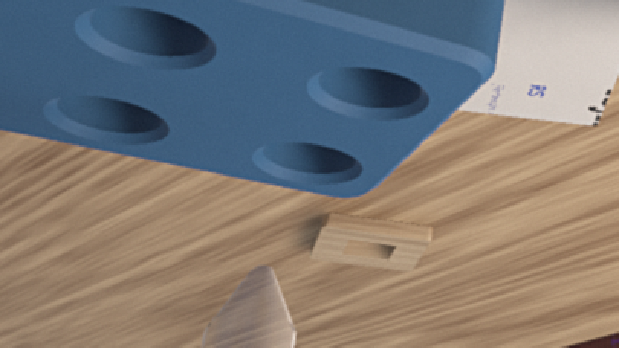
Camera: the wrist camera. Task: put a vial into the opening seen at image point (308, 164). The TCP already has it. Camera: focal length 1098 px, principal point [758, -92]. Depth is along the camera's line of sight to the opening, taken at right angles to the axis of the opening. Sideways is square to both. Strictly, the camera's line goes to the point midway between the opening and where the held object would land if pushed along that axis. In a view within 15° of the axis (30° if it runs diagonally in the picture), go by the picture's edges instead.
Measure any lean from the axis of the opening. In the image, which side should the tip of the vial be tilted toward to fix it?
Right

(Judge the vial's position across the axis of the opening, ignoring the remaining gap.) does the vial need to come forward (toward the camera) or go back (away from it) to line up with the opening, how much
back, 17 mm

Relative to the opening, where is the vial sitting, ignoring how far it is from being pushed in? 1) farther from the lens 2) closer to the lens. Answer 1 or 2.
2

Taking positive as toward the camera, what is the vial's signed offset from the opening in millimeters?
+17 mm

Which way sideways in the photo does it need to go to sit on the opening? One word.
right

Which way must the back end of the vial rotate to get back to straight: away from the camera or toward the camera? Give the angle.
Away from the camera, 20°
